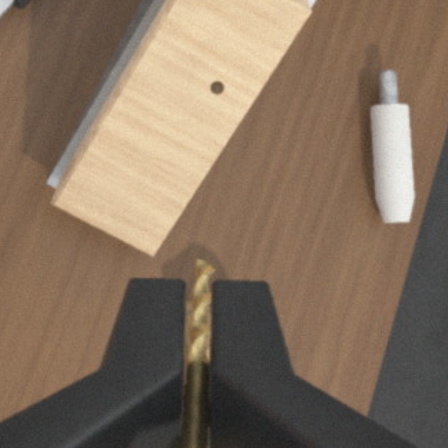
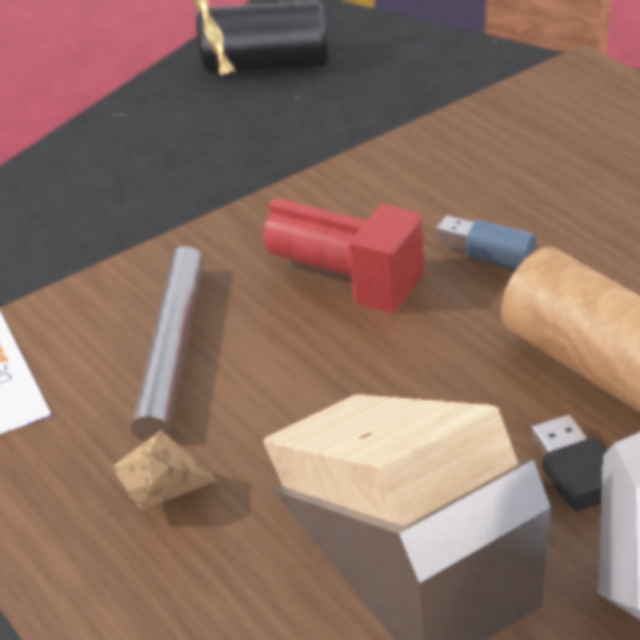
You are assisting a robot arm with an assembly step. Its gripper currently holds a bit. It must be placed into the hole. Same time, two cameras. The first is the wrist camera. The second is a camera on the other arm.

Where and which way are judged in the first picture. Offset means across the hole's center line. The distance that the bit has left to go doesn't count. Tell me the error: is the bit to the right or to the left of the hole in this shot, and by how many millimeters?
To the left, 2.7 millimeters
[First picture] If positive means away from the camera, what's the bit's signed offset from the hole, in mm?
-0.6 mm
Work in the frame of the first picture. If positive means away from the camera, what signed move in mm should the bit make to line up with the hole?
+0.6 mm
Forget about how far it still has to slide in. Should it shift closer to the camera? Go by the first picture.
No
